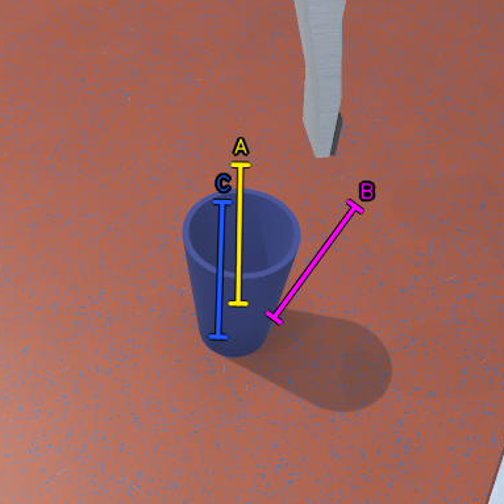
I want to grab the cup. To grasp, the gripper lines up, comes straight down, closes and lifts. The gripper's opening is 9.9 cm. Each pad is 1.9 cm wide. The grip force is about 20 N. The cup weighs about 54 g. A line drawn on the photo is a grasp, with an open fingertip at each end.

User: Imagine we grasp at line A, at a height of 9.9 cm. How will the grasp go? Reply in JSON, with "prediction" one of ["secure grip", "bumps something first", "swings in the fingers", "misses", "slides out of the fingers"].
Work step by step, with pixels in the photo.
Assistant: Open fingertips: [238, 303] and [240, 164]
Way in: clear.
Between the pads: nothing. They close 0.3 cm short of it.
Answer: {"prediction": "misses"}
